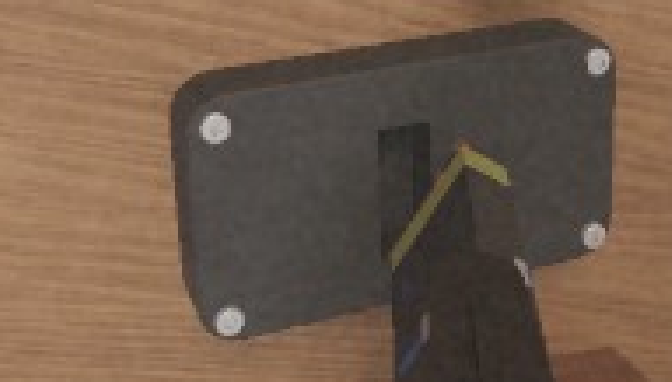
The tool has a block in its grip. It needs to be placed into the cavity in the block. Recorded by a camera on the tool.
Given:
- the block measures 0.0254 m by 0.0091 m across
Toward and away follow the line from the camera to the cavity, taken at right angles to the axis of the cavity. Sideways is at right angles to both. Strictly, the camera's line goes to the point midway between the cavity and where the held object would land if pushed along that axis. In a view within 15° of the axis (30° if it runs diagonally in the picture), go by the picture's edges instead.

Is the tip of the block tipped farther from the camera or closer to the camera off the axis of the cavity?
farther
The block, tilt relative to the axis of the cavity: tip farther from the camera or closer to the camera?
farther
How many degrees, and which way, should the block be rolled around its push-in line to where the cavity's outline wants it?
31° counterclockwise.
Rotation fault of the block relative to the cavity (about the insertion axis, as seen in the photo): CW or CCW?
CW
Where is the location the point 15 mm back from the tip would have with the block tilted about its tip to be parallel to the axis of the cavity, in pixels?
(483, 239)
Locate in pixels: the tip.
(446, 203)
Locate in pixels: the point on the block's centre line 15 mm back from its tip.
(451, 247)
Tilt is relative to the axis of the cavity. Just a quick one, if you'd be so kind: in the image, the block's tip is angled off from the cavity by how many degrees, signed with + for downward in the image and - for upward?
-19°
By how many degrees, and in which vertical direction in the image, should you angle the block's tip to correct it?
19° down
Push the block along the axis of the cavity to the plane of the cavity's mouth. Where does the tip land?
(421, 178)
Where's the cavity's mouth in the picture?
(406, 191)
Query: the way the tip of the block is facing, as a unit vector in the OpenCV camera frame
[0.00, -0.32, 0.95]
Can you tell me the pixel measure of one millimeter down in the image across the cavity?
5.2
